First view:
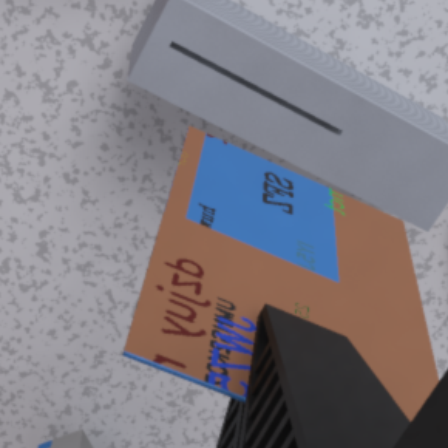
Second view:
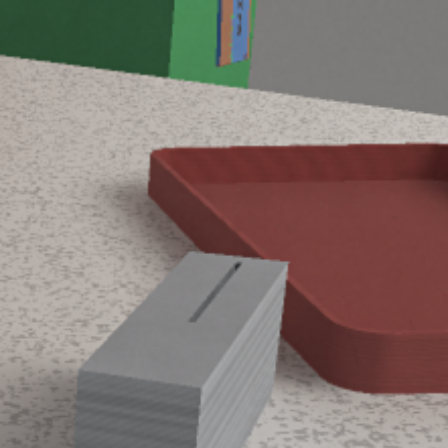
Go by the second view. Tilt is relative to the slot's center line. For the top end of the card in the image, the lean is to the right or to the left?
left
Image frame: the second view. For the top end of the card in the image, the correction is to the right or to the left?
right
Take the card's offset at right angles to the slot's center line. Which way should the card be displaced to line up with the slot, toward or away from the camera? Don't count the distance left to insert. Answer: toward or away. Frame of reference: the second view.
away
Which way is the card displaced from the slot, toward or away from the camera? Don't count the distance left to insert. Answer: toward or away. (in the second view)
toward
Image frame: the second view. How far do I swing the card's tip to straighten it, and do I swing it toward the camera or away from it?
6°, away from the camera
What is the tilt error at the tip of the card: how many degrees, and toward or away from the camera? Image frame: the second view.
6° toward the camera
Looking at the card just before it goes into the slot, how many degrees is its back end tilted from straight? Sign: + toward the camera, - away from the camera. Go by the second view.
-6°
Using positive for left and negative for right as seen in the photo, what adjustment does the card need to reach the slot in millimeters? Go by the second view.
-1.3 mm
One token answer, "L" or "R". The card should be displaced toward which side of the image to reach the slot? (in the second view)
R
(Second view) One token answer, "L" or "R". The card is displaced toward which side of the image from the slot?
L
